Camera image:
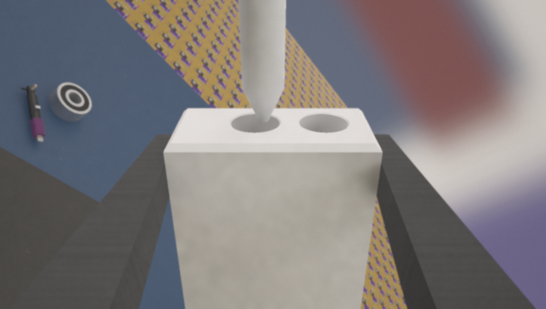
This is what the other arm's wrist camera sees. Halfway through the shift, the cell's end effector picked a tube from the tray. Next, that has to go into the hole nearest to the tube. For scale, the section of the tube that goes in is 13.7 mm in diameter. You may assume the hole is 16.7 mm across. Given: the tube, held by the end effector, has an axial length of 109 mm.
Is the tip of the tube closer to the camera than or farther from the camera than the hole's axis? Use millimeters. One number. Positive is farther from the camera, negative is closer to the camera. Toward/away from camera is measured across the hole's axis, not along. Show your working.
Tip at (263, 120), hole at (255, 121)
Gap along the axis ≈ 0.3 mm
Pushed straight in, it lands at (263, 120)
Its miss has a component of 1.0 px farther from the camera
Scale that way ≈ 1.16 px/mm
Offset = 1.0 / 1.16 = 0.9 mm
So: +0.9
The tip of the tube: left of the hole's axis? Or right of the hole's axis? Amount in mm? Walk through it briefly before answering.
Tip at (263, 120), hole at (255, 121)
Gap along the axis ≈ 0.3 mm
Pushed straight in, it lands at (263, 120)
Its miss has a component of 8.3 px right
Scale that way ≈ 2.92 px/mm
Offset = 8.3 / 2.92 = 2.8 mm
So: right, 2.8 mm
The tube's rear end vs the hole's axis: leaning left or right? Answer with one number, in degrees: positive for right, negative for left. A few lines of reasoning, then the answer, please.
Tip at (263, 120)
30 mm back along its center line: (262, 33)
If it were straight, that would be at (262, 30)
The difference has a component of 0.2 px left
At about 3.27 px/mm, that's 0.2 / 3.27 = 0.1 mm
Its rear end leans asin(0.1 / 30) = 0° that way
So: 0
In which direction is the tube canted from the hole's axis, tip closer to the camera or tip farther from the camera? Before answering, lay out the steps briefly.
Tip at (263, 120)
30 mm back along its center line: (262, 33)
If it were straight, that would be at (262, 30)
The difference has a component of 2.3 px closer to the camera
At about 0.67 px/mm, that's 2.3 / 0.67 = 3.4 mm
Its rear end leans asin(3.4 / 30) = 7° that way, so its tip points farther from the camera
So: farther
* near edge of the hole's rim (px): (255, 132)
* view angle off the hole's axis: 67 degrees
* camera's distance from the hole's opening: 14.1 cm
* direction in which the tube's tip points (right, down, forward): [0.00, 0.83, 0.56]
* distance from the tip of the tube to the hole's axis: 3.0 mm
